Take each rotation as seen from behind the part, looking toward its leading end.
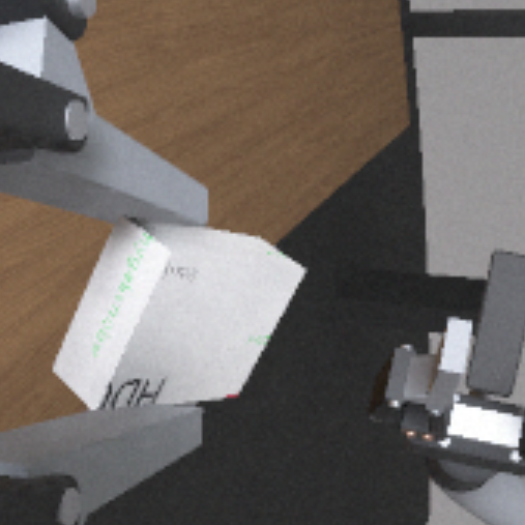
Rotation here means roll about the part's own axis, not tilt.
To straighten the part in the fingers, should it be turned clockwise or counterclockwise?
Counterclockwise
